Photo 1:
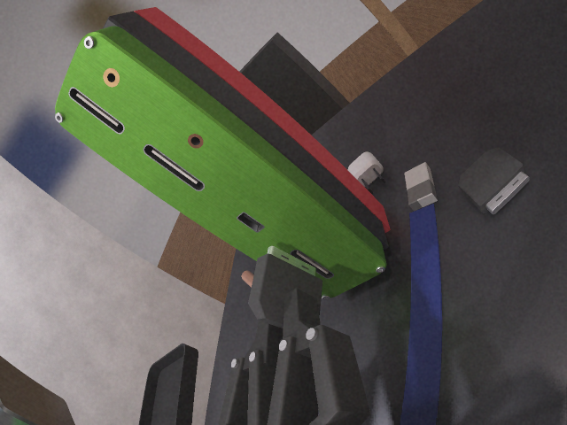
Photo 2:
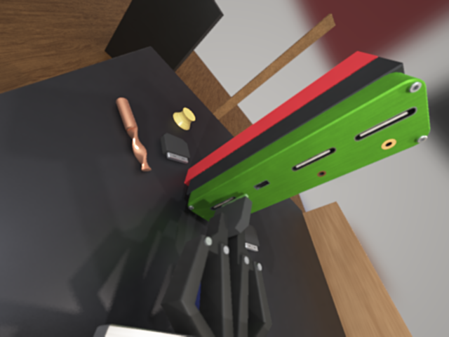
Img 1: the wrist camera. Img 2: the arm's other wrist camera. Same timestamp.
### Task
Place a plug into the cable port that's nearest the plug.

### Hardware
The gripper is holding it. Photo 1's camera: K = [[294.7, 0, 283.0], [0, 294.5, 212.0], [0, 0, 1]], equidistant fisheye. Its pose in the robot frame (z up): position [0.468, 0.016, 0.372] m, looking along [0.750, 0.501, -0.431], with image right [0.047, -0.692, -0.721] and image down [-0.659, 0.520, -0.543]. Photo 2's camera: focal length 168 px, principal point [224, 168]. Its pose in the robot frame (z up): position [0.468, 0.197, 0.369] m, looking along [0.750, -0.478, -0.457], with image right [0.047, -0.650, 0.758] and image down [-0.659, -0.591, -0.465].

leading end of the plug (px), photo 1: [293, 258]
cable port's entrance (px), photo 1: [313, 265]
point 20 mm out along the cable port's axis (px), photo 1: [313, 295]
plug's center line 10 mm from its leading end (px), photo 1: [290, 276]
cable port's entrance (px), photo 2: [223, 203]
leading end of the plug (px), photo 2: [234, 201]
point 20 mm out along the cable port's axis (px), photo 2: [221, 222]
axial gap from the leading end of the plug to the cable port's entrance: 4.0 mm
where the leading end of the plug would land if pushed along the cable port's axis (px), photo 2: [234, 197]
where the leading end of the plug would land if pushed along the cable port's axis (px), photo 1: [293, 252]
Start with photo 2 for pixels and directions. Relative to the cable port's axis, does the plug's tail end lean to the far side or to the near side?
near side
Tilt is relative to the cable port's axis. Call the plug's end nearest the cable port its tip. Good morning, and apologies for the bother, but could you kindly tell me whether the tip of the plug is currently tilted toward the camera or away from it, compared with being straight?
Away
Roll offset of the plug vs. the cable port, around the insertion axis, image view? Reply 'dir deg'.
ccw 3
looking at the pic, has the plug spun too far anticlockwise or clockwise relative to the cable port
anticlockwise
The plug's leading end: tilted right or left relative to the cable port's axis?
right
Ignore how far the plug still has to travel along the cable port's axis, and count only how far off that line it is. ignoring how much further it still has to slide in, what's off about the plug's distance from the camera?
it's too close
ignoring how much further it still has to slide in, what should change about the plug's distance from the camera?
make it farther
